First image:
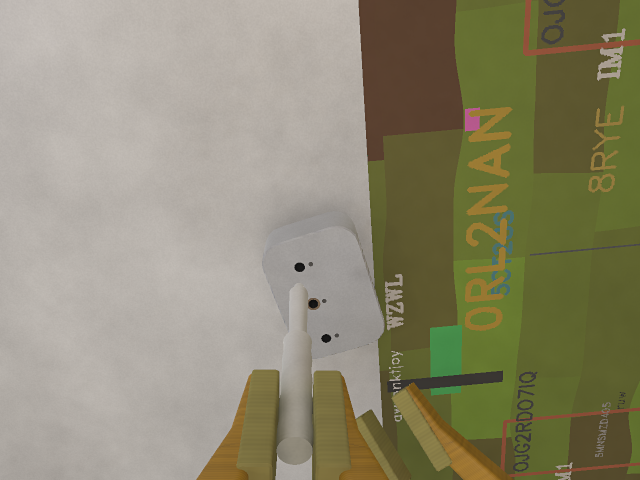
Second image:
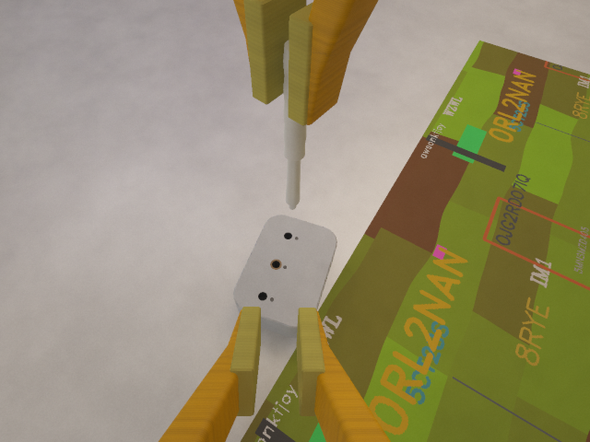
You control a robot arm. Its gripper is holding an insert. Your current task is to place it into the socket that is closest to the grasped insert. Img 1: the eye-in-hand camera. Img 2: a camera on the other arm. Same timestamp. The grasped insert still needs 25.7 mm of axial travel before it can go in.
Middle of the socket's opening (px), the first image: (299,267)
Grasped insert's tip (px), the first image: (299,287)
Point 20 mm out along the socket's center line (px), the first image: (299,287)
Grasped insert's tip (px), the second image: (292,206)
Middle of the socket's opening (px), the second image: (288,235)
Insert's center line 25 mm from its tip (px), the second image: (293,174)
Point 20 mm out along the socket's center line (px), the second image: (288,216)
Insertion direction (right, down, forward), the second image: [-0.03, 0.54, 0.84]
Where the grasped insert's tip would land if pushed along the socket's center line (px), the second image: (291,232)
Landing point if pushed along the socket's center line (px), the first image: (299,260)
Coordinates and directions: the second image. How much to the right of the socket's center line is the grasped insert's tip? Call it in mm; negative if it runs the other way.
2.0
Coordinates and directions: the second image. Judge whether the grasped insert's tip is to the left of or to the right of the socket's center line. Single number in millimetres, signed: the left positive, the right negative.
-2.0
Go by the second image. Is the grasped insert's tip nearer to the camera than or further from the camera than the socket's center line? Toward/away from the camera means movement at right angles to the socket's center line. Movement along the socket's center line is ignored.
Further
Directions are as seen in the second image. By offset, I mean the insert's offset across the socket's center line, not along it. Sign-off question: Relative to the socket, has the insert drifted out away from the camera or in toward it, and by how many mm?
Out away from the camera, 2.5 mm
